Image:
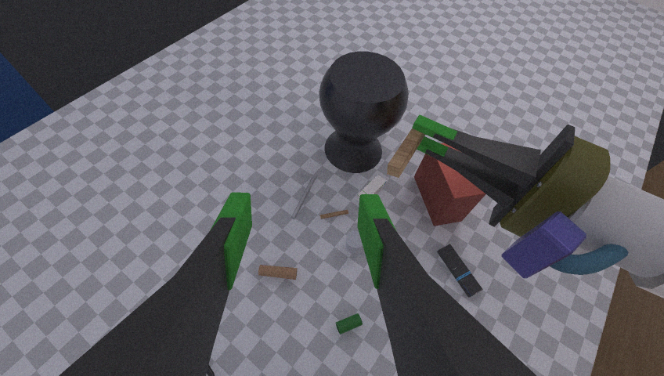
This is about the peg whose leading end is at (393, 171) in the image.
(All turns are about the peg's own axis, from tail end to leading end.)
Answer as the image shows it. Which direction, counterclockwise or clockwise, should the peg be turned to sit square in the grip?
clockwise
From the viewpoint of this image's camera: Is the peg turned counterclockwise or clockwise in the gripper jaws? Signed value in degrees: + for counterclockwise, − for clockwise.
13
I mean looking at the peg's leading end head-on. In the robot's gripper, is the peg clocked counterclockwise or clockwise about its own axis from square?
counterclockwise
